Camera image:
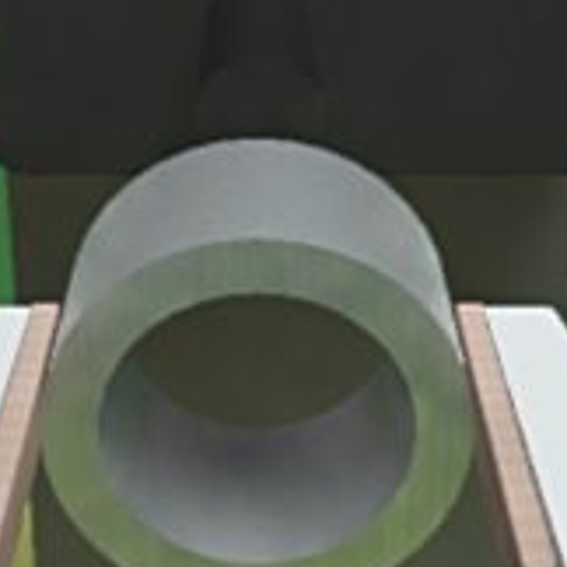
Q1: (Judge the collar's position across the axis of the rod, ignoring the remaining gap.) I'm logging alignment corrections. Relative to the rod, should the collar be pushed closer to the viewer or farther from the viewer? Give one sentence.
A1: It should be pushed closer to the viewer.
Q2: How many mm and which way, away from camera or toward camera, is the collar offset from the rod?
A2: 2 mm away from the camera.
